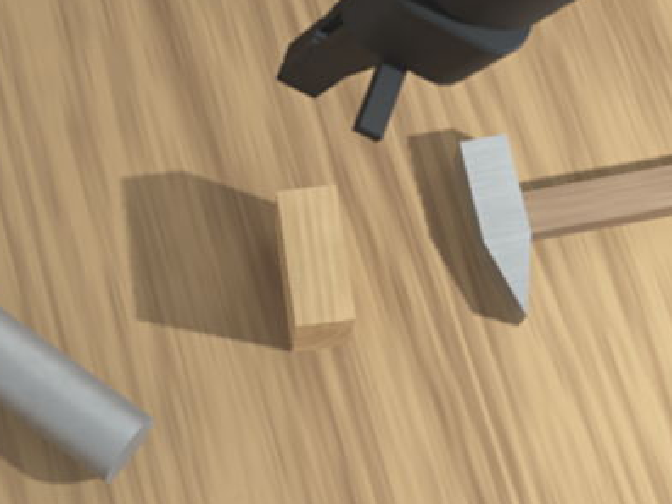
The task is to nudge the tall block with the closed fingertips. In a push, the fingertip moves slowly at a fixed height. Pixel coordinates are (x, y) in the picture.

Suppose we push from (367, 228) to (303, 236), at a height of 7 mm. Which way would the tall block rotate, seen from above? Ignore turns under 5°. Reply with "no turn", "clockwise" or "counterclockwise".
counterclockwise
